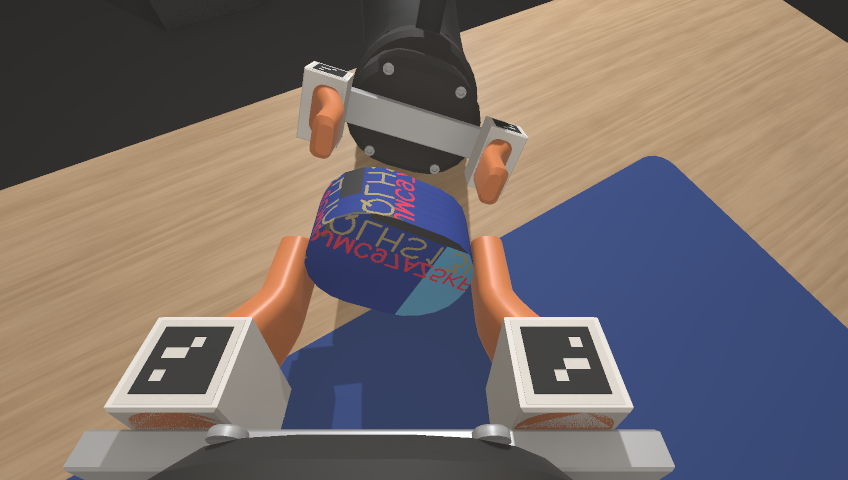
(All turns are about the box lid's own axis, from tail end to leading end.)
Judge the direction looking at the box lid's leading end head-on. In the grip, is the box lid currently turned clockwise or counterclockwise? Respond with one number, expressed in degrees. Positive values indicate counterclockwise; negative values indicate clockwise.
27.3
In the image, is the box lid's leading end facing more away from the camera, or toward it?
away
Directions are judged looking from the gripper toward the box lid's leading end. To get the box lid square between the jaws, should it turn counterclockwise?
yes
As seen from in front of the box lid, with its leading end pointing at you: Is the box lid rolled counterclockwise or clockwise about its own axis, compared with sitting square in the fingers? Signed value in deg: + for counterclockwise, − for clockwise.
27.3
